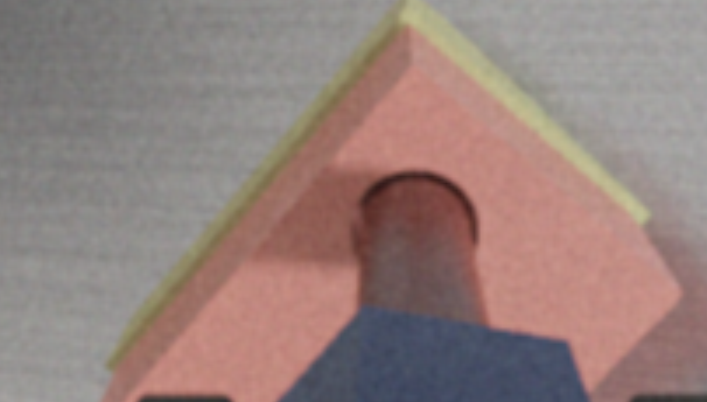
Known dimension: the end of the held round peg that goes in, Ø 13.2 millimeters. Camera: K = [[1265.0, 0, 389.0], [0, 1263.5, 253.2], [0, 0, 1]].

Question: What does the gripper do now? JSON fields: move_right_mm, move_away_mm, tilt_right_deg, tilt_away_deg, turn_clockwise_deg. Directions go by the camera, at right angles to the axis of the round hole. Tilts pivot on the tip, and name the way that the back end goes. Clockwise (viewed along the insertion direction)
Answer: {"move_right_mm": 0.0, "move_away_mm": 1.0, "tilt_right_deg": 0, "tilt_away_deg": 0, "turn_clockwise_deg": 0}

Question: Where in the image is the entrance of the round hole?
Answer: [414, 232]

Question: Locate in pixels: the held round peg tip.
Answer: [414, 229]

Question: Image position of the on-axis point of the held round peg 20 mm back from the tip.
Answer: [418, 282]

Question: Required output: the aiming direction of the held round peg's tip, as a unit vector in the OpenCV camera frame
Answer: [0.00, -0.31, 0.95]

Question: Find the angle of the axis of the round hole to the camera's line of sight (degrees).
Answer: 17.0

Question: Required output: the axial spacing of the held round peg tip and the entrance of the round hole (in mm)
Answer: 2.0

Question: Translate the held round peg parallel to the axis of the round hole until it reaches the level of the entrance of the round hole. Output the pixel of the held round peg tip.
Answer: [414, 224]

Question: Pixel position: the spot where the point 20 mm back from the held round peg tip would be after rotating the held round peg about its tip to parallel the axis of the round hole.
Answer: [418, 283]
